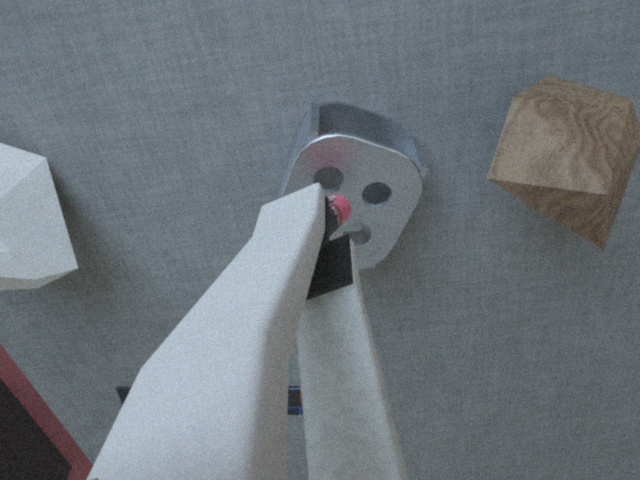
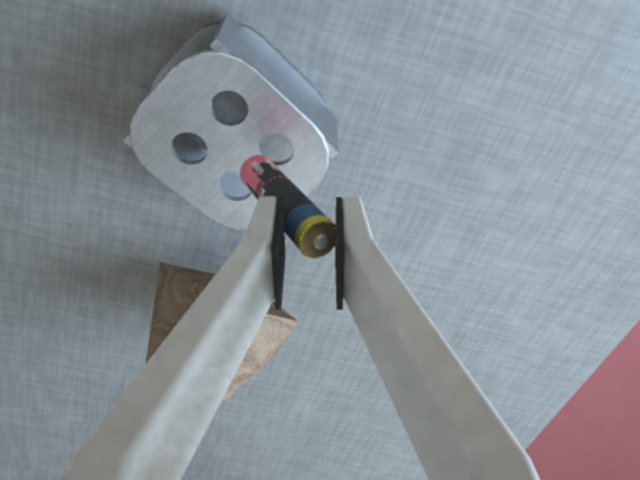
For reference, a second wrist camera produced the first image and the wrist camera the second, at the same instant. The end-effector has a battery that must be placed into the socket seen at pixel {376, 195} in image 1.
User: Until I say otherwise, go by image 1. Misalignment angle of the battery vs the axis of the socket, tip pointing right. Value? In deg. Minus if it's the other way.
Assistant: +13
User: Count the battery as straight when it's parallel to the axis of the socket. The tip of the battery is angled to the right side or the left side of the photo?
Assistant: It is angled to the right side.
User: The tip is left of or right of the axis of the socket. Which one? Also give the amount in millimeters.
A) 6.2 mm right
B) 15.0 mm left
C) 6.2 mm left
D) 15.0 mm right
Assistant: B
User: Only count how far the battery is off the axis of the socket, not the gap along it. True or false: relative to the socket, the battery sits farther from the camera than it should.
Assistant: False
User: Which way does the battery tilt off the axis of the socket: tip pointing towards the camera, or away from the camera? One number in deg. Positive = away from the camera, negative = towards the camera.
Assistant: +23
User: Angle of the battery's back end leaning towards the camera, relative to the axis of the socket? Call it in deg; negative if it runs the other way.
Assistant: +23
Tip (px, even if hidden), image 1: (336, 208)
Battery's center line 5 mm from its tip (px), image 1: (333, 211)
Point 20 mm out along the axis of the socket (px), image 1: (382, 225)
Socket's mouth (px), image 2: (236, 186)
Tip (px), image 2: (256, 171)
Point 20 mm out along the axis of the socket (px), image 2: (228, 221)
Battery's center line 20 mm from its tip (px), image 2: (281, 198)
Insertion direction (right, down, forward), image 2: [0.00, -0.60, 0.80]
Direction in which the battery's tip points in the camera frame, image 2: [-0.43, -0.47, 0.77]
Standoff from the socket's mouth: 12.4 mm
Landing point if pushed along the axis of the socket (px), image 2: (259, 151)
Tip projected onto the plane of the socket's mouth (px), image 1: (335, 190)
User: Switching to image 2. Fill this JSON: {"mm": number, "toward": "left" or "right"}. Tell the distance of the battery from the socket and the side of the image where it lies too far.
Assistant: {"mm": 5.2, "toward": "right"}
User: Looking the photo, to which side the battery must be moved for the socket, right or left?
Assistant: Left
